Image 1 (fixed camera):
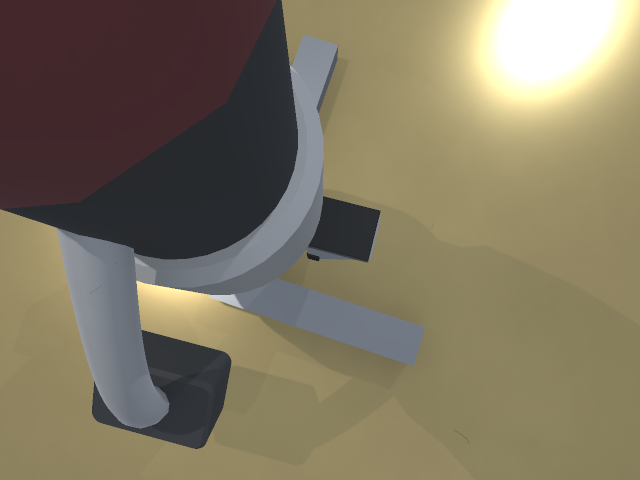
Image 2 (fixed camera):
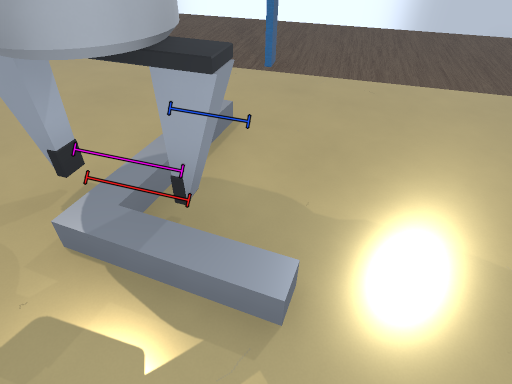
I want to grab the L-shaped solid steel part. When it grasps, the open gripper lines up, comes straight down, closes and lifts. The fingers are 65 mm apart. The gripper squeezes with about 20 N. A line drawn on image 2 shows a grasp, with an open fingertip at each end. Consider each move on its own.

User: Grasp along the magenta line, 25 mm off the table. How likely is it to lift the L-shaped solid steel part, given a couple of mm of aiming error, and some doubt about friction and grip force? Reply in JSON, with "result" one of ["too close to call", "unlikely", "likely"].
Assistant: {"result": "unlikely"}

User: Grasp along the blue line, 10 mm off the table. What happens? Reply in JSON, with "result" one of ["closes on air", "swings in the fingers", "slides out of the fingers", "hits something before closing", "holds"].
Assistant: {"result": "swings in the fingers"}
